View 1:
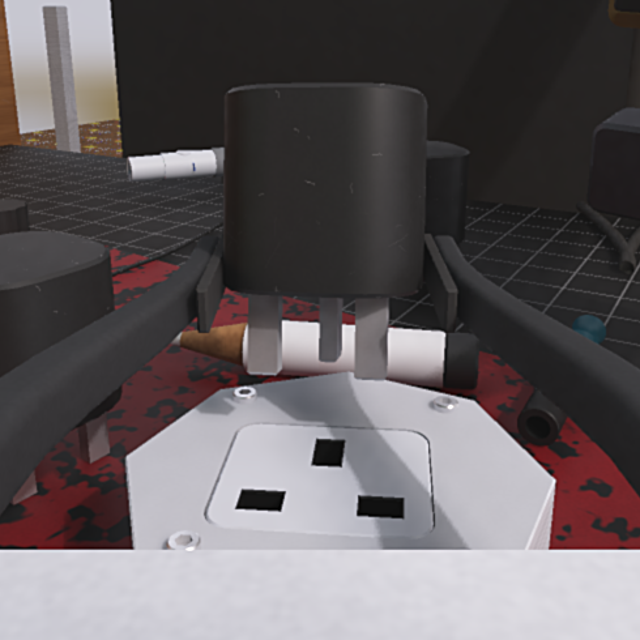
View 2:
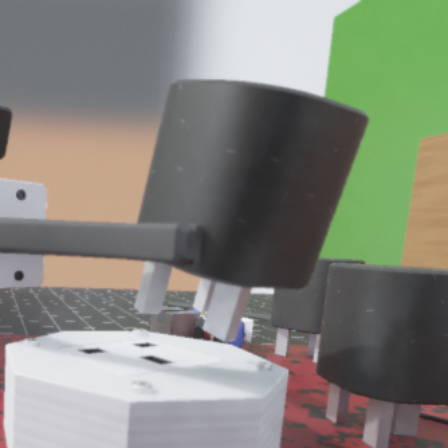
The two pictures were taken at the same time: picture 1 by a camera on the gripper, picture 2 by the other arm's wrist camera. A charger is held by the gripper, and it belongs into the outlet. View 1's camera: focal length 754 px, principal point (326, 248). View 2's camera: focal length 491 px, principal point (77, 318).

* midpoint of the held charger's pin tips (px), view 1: (324, 366)
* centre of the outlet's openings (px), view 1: (325, 473)
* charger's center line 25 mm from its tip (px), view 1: (326, 250)
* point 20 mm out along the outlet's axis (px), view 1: (325, 380)
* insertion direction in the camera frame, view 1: [0.00, 0.96, 0.29]
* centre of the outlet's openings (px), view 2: (139, 354)
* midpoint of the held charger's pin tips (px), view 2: (199, 324)
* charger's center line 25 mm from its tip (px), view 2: (225, 234)
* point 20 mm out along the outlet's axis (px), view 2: (144, 289)
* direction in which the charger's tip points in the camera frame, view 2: [-0.19, 0.92, 0.34]
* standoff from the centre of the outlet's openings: 12.9 mm
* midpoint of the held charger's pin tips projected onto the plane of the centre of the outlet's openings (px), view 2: (195, 369)
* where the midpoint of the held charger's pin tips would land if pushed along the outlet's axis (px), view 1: (324, 419)

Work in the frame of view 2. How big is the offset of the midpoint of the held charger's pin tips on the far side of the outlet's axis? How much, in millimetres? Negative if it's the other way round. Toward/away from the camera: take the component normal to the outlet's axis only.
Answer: -13.1

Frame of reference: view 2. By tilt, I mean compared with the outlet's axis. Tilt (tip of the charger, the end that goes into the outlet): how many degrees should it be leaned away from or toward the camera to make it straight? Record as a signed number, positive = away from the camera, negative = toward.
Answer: -9.4°

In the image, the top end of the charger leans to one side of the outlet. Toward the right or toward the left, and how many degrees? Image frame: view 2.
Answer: Toward the right, 10.1°

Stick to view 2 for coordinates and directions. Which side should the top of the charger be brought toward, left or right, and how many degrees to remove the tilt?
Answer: Left, 10.1°

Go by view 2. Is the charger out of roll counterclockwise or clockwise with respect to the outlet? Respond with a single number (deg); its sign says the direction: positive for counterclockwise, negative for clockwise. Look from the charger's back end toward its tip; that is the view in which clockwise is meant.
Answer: -4.3

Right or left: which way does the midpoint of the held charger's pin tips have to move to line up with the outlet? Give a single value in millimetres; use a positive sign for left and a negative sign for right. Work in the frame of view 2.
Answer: 16.3

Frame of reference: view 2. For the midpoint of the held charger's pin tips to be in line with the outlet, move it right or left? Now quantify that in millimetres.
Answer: 16.3 mm left

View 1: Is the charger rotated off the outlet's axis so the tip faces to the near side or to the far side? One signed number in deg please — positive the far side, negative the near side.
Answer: -13.7

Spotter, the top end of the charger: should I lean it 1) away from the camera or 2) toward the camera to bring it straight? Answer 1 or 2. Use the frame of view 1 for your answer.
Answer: 2
